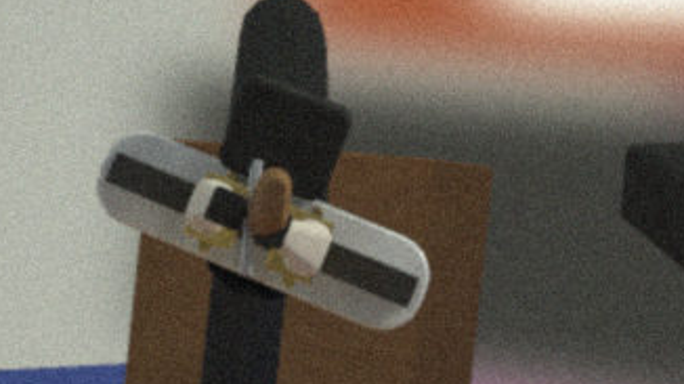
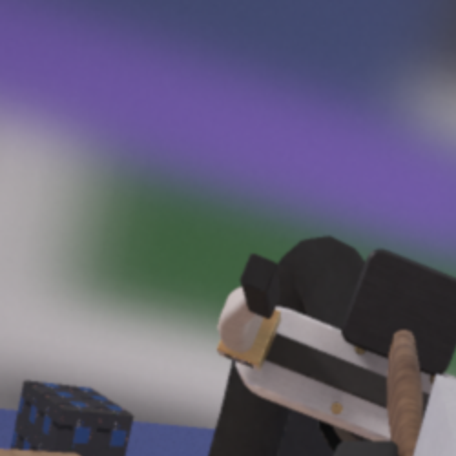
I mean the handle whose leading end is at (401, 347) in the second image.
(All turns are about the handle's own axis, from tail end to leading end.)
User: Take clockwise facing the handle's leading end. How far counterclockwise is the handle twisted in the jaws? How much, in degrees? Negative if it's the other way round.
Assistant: 16.8
